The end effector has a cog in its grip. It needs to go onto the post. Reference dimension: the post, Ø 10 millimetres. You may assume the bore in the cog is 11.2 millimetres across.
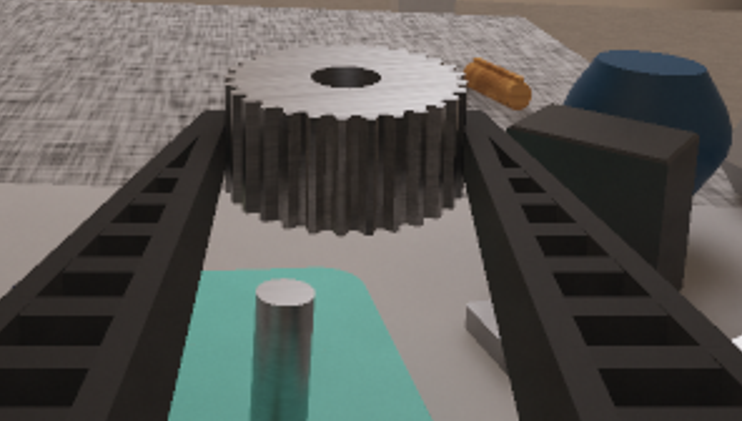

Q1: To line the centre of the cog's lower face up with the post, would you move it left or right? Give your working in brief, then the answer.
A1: Lower end at x=344, y=181, post at x=285, y=292
Gap along the axis ≈ 22.7 mm
Pushed straight on, it lands at x=335, y=315
Its miss has a component of 51.5 px right
Scale that way ≈ 6.02 px/mm
Offset = 51.5 / 6.02 = 8.6 mm
Answer: left
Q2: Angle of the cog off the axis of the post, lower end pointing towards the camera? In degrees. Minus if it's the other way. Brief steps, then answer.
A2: If it were straight, the cog would be seen about 70° from end-on
It's seen about 66° from end-on
Its upper end leans 70 - 66 = 4° closer to the camera, so its lower end points farther from the camera
Answer: -4
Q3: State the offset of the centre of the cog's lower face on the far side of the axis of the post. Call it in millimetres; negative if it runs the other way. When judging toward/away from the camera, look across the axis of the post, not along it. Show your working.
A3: Lower end at x=344, y=181, post at x=285, y=292
Gap along the axis ≈ 22.7 mm
Pushed straight on, it lands at x=335, y=315
Its miss has a component of 20.3 px closer to the camera
Scale that way ≈ 2.85 px/mm
Offset = 20.3 / 2.85 = 7.1 mm
Answer: -7.1
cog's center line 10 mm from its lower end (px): x=345, y=121
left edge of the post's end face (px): x=256, y=290
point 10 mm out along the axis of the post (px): x=288, y=235
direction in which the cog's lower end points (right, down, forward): [-0.02, 0.98, 0.20]
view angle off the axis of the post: 64°
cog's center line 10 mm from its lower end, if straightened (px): x=347, y=120
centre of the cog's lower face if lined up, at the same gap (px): x=292, y=163
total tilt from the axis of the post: 4°
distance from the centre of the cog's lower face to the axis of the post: 11.1 mm
